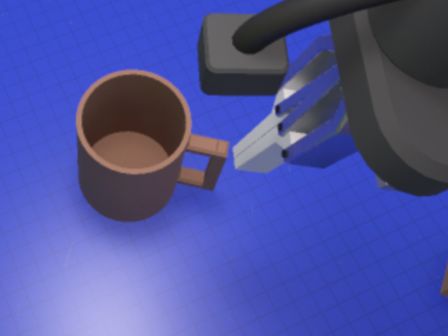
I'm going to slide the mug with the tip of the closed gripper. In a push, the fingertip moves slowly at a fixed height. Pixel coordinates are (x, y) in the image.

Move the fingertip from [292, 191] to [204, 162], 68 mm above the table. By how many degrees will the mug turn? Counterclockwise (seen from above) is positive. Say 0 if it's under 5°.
0
